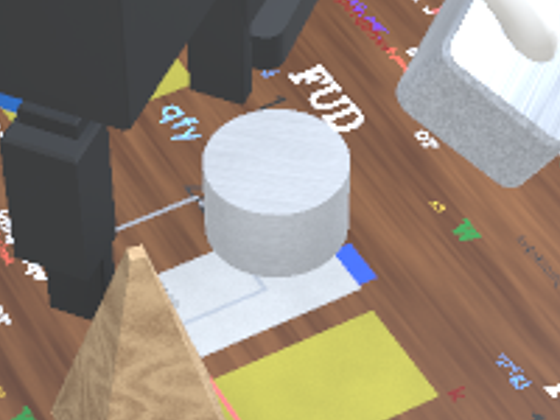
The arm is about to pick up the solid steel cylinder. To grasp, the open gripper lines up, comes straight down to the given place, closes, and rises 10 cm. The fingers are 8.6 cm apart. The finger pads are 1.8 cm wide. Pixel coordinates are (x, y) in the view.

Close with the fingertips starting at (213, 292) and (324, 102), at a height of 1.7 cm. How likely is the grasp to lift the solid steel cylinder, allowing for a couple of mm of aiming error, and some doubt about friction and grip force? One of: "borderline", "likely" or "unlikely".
likely
